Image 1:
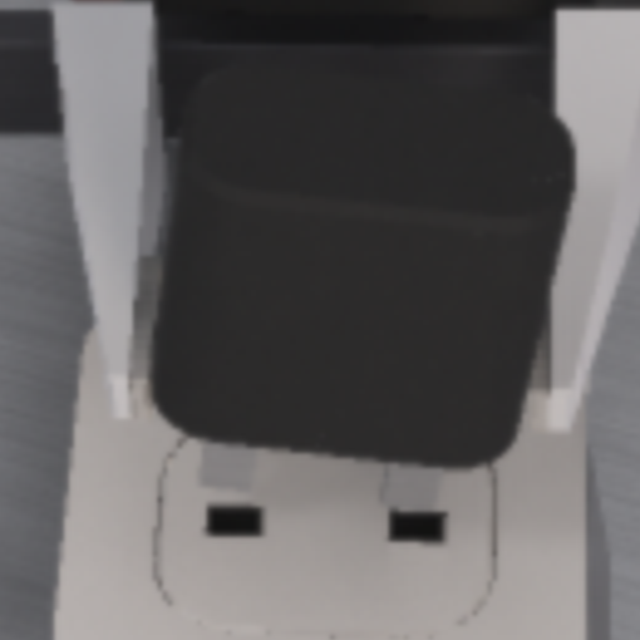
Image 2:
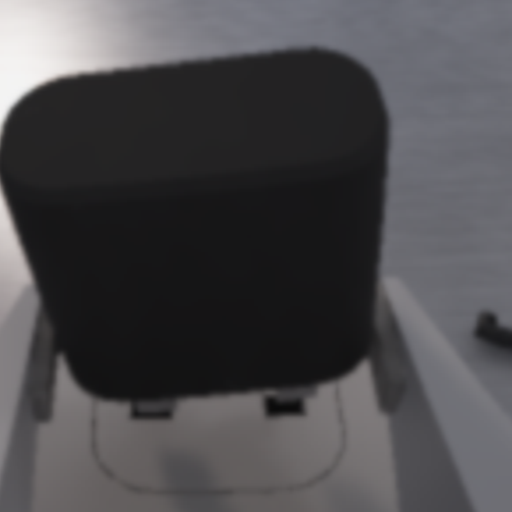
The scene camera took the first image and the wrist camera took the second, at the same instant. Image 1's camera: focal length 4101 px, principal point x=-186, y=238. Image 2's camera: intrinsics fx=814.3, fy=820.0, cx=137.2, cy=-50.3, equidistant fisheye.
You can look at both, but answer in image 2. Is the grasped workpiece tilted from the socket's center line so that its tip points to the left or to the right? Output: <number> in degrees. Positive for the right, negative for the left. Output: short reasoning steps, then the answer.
Tip at x=226, y=397
50 mm back along its center line: x=196, y=185
If it were straight, that would be at x=250, y=167
The difference has a component of 51.4 px to the left
At about 8.5 px/mm, that's 51.4 / 8.5 = 6.0 mm
Its tail end leans asin(6.0 / 50) = 7° that way, so its tip points to the right
Answer: 7

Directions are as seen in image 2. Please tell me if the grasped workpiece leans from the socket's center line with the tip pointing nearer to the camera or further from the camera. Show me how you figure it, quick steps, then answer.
If it were straight, the grasped workpiece would be seen about 33° from end-on
It's seen about 30° from end-on
Its tail end leans 33 - 30 = 3° nearer to the camera, so its tip points further from the camera
Answer: Further

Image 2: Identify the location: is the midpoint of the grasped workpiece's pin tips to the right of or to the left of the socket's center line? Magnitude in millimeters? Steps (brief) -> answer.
Tip at x=226, y=397, socket at x=218, y=407
Gap along the axis ≈ 5.1 mm
Pushed straight in, it lands at x=224, y=413
Its miss has a component of 7.4 px to the right
Scale that way ≈ 6.09 px/mm
Offset = 7.4 / 6.09 = 1.2 mm
Answer: 1.2 mm right

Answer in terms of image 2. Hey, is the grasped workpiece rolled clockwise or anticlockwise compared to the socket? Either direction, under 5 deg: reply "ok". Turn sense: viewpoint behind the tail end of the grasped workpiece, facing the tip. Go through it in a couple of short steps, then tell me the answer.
Across its tip, its midline runs from x=138, y=403 to x=315, y=387
Matched to the socket, that would run from x=138, y=403 to x=315, y=387
So it's rolled about 0°
Answer: ok
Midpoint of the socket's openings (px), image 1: x=325, y=523
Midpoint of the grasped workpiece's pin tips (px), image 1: x=316, y=489
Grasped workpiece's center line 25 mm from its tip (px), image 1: x=340, y=354
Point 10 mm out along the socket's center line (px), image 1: x=324, y=474
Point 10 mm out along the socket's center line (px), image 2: x=221, y=374
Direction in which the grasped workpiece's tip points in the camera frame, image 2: [0.15, 0.87, 0.48]
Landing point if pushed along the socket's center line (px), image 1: x=317, y=515

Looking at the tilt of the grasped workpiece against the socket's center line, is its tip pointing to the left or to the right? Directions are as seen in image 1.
Left
